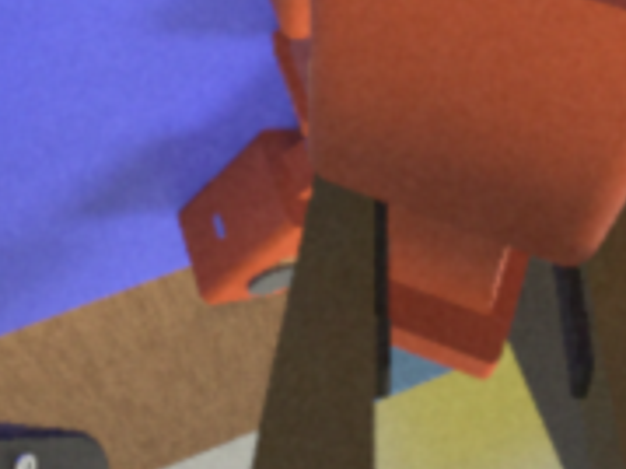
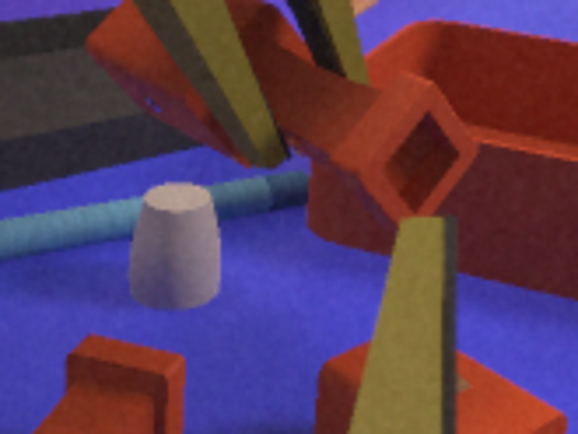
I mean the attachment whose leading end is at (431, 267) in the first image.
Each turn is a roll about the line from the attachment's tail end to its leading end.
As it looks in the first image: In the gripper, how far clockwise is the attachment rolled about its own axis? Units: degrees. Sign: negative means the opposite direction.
20

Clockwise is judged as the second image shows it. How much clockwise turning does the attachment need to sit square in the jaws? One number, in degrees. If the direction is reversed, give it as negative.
20

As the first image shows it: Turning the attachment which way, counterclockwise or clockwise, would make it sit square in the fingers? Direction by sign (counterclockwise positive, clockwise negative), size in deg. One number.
20
